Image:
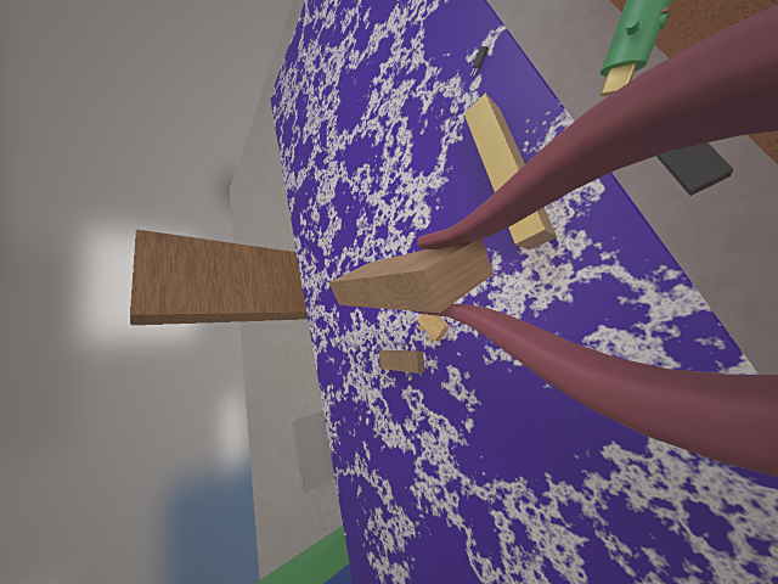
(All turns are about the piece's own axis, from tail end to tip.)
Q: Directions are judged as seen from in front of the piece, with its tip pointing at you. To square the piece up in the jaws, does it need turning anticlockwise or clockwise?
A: Anticlockwise
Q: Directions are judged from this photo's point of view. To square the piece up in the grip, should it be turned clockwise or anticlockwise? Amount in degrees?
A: Clockwise, 26 degrees
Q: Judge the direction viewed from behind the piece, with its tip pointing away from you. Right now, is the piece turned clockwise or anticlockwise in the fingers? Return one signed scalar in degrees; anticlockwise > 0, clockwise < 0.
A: 26
